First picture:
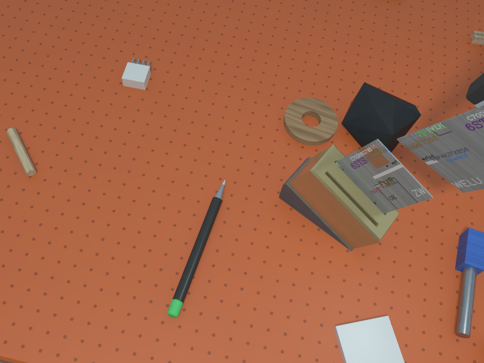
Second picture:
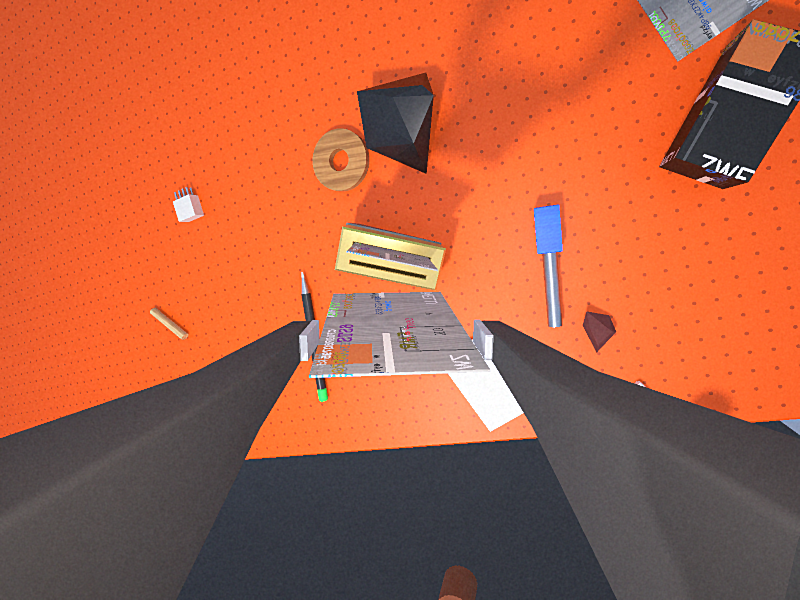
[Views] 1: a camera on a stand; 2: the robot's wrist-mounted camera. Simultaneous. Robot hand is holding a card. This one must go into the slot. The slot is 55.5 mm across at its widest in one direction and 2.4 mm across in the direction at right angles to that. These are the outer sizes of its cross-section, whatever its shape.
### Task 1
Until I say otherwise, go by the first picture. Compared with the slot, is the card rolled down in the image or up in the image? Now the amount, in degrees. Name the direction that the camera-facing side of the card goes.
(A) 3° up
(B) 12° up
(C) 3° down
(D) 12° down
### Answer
D
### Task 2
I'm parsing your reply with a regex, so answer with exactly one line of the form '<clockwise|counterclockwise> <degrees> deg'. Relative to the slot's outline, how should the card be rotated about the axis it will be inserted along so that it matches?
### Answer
clockwise 12 deg
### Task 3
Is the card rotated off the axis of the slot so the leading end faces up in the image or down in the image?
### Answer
up
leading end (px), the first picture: (430, 166)
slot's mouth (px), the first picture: (352, 198)
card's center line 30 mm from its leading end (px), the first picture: (470, 155)
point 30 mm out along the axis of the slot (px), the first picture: (376, 189)
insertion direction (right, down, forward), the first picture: [-0.34, 0.25, 0.91]
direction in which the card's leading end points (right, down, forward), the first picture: [-0.35, 0.17, 0.92]
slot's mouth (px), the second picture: (388, 269)
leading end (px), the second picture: (387, 293)
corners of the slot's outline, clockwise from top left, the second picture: (350, 260), (426, 275), (425, 279), (349, 263)
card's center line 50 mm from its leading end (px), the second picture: (393, 329)
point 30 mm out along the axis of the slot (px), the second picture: (388, 276)
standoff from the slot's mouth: 84 mm
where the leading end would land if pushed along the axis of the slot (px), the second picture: (387, 269)
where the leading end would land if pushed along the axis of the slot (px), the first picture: (351, 198)
